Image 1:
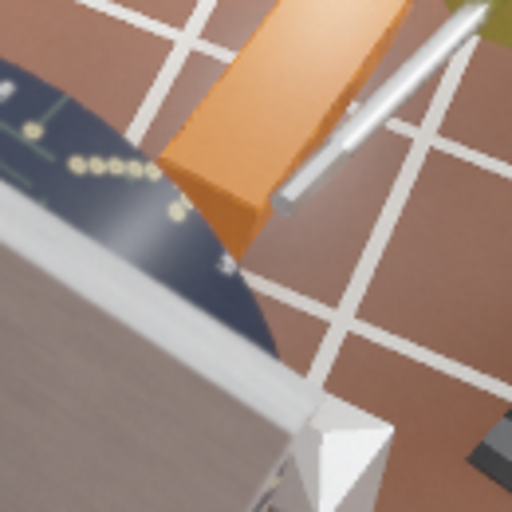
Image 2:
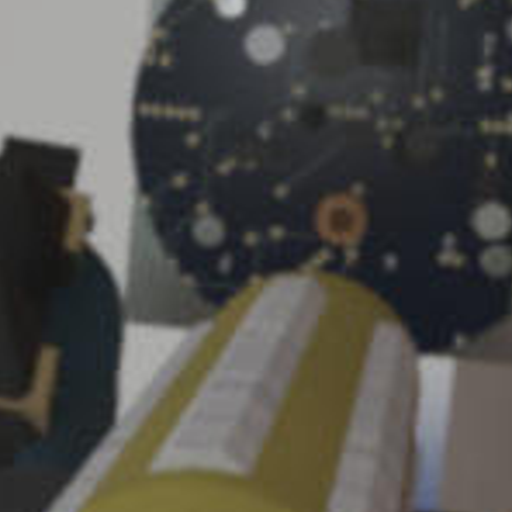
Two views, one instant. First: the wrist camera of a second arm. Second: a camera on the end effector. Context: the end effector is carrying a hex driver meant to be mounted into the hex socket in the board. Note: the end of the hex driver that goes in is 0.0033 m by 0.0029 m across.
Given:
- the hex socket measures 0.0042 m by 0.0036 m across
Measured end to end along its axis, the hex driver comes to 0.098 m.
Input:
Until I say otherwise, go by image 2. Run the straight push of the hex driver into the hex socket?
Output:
No. Tilt the hex driver's back end 6 degrees right and 4 degrees up in the image, pivoting on its leading end. Move the hex driver 0.9 mm left and 3.8 mm up in the image. Then slide it straight in.
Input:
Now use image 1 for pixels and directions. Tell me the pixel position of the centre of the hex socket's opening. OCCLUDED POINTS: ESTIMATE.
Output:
[122, 331]
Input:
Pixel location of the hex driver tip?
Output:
[281, 206]
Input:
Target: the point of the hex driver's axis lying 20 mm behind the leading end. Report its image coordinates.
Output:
[390, 97]
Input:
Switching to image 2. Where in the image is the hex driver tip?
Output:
[349, 275]
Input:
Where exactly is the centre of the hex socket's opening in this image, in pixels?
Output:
[341, 220]
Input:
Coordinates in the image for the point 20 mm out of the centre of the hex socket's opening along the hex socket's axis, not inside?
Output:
[342, 238]
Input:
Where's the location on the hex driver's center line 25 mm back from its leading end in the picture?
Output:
[328, 327]
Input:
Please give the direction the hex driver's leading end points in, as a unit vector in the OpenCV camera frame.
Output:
[0.17, -0.15, 0.97]
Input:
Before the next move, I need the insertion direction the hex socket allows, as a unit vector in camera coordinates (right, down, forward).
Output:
[0.07, -0.09, 0.99]
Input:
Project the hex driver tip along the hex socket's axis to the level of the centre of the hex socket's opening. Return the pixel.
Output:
[347, 246]
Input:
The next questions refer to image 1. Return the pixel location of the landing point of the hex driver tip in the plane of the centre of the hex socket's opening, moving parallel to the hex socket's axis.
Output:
[149, 357]
